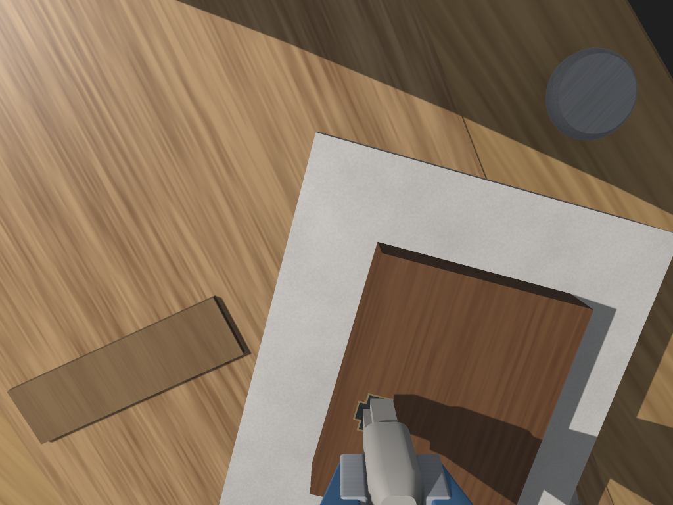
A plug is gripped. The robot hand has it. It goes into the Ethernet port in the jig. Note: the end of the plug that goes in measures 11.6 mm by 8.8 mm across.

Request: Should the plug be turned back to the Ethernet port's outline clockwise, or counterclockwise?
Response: clockwise
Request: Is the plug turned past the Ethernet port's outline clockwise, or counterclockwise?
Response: counterclockwise
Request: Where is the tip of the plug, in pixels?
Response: (380, 416)
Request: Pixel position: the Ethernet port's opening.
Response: (374, 414)
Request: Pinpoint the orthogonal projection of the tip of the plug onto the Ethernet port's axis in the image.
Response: (377, 429)
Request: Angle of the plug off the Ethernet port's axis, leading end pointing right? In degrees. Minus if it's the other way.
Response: -0.3
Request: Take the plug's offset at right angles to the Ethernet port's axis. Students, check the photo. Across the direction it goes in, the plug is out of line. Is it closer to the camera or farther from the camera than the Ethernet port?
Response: Closer
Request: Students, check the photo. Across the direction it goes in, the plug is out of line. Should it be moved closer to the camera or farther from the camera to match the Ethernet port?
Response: Farther
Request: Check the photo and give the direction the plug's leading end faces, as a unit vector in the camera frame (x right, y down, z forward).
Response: [-0.02, -0.22, 0.98]
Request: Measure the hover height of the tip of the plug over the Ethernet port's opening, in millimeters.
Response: 8 mm
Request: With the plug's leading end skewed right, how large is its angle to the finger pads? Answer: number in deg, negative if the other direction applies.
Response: -1.2
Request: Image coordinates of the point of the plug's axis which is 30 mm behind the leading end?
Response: (392, 478)
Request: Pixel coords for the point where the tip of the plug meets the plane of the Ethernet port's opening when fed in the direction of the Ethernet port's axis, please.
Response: (378, 402)
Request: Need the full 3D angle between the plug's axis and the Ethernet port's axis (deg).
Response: 0.3 deg
